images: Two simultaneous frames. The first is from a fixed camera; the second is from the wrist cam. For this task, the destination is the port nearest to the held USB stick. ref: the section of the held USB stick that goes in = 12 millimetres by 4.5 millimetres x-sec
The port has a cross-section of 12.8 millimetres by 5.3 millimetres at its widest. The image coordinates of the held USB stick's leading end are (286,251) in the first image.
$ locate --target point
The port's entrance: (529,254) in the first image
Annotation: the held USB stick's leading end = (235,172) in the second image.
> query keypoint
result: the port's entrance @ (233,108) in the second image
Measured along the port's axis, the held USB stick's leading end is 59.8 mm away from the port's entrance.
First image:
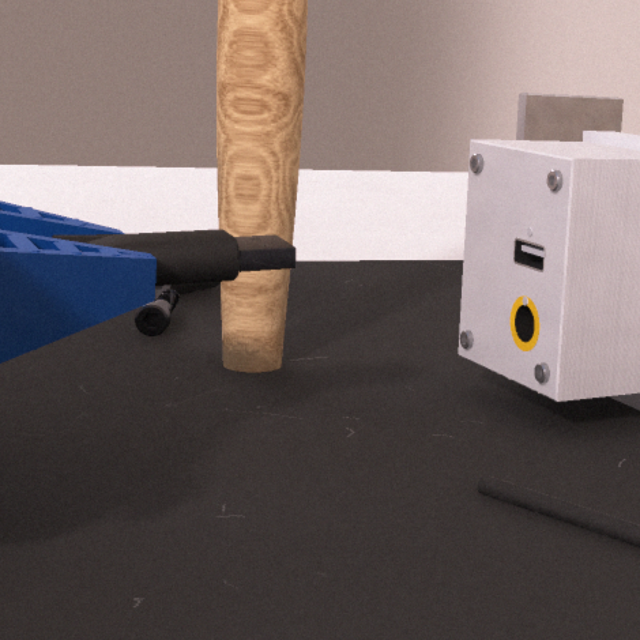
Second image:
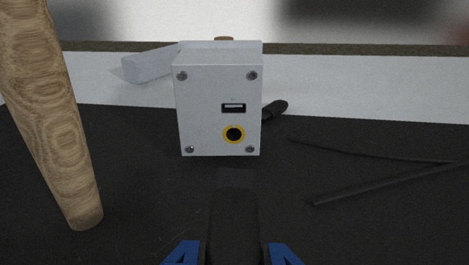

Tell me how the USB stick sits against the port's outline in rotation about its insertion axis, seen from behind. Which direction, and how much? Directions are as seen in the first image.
Clockwise, 4 degrees

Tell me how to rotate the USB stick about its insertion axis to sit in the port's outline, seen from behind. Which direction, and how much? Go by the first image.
Counterclockwise, 4 degrees

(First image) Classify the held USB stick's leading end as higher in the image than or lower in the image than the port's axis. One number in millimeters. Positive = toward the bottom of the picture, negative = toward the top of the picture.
-2.4

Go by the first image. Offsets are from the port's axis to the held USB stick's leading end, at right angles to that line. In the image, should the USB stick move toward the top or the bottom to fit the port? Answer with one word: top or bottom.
bottom

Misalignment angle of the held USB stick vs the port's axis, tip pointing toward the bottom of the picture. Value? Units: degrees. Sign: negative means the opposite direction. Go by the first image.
-2

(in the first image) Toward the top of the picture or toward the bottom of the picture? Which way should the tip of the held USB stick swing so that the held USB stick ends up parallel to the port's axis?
down
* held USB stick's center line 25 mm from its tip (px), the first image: (165,258)
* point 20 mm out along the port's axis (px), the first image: (453,257)
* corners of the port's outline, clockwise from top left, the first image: (515,239), (544,248), (543,270), (514,261)
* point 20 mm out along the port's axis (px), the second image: (233,125)
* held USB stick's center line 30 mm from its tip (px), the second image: (233,248)
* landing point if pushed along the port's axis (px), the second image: (233,104)
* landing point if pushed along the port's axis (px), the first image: (530,244)
